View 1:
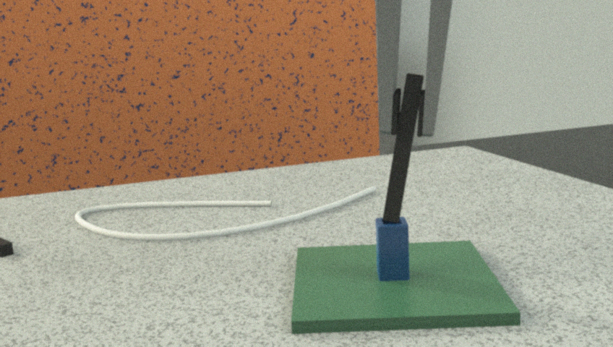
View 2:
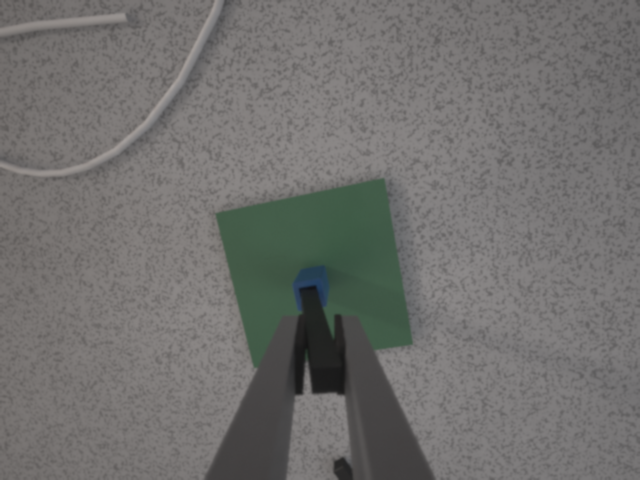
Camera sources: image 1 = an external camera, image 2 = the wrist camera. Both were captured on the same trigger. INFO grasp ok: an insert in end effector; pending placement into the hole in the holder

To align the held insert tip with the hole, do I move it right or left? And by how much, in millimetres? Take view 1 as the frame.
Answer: Right, 0.2 mm

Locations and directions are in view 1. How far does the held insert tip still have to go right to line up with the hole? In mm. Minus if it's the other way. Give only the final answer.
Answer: 0.2

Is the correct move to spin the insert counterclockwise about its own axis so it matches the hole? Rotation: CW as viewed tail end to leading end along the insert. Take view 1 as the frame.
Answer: Yes

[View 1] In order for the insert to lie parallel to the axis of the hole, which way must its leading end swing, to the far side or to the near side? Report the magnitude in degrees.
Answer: Far side, 1°

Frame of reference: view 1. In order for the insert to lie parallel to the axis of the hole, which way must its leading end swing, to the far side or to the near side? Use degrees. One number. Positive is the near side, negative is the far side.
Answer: -1

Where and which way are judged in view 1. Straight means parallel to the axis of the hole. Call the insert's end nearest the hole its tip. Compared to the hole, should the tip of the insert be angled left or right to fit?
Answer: Right.

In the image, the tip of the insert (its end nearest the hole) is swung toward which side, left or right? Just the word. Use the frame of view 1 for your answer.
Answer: left

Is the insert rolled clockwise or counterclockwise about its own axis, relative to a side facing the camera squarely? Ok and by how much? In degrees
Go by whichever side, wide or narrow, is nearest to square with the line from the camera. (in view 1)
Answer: Hard to tell from this view: somewhere between 19° clockwise and 10° counterclockwise. A closer look or another angle would help.

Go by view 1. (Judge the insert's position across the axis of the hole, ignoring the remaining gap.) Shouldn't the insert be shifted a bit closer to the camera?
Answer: No

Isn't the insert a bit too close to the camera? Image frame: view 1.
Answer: Yes
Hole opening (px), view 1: [391, 221]
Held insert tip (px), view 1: [391, 219]
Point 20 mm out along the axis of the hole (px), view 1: [390, 177]
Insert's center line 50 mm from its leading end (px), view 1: [409, 108]
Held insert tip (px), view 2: [308, 297]
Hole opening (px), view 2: [309, 295]
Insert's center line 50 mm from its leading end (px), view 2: [320, 350]
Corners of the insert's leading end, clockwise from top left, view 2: [300, 289], [316, 289], [316, 304], [300, 305]
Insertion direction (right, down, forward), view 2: [0.08, -0.15, 0.99]
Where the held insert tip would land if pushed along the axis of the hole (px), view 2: [309, 296]
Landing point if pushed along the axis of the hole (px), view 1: [391, 221]
